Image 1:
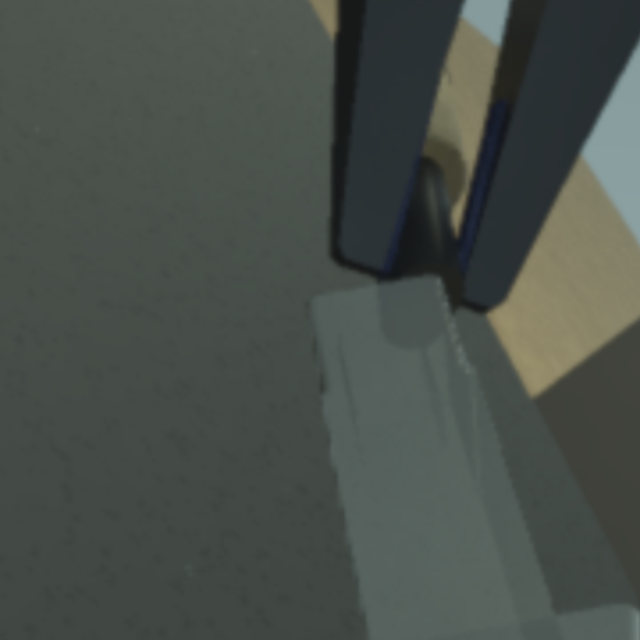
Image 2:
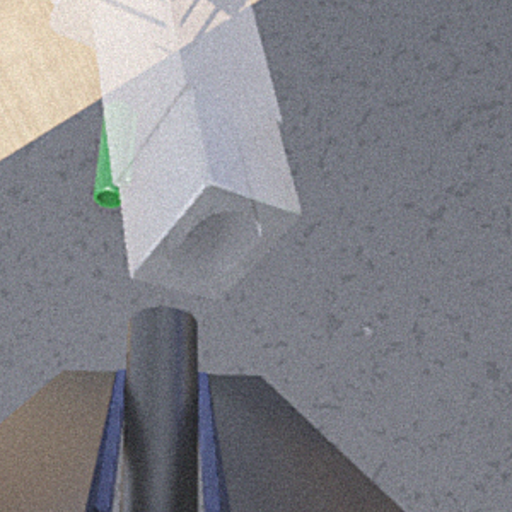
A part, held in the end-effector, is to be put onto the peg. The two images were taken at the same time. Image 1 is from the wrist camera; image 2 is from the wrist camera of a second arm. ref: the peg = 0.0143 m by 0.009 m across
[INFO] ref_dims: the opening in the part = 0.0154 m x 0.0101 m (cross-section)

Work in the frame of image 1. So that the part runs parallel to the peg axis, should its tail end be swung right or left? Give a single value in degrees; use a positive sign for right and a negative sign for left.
-6

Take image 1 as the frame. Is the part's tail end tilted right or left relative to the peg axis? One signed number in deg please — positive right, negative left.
6

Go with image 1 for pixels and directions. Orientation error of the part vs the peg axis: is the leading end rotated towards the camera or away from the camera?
Towards

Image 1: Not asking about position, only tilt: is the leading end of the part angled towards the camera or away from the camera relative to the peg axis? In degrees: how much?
Towards, 6°

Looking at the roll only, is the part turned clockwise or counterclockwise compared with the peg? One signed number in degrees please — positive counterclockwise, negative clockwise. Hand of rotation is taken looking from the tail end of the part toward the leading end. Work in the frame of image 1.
29

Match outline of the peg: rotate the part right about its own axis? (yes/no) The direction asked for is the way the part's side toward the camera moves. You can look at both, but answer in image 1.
Yes

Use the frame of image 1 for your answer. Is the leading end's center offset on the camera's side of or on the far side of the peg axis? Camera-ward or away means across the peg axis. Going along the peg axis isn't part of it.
Camera's side
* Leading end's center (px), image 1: (380, 351)
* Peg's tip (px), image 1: (422, 307)
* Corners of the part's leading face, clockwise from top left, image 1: (304, 296), (439, 272), (449, 402), (326, 425)
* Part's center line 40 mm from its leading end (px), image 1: (441, 588)
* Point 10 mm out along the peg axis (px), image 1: (427, 348)
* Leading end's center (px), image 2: (214, 247)
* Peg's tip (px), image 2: (162, 336)
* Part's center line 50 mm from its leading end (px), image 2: (170, 22)
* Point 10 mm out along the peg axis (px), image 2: (164, 273)
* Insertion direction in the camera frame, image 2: [-0.01, 0.86, -0.51]
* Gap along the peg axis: 1.45 cm
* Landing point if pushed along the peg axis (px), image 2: (215, 337)
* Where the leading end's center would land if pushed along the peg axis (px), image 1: (374, 290)

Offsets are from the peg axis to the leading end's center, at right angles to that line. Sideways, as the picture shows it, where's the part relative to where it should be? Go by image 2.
Too far right

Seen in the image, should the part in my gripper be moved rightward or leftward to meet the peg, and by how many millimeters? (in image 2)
Leftward, 6.9 mm

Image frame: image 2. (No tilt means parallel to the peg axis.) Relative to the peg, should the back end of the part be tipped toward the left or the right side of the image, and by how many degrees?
Toward the right side, 8 degrees

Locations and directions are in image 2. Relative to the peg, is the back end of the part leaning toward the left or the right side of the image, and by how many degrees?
Toward the left side, 8 degrees
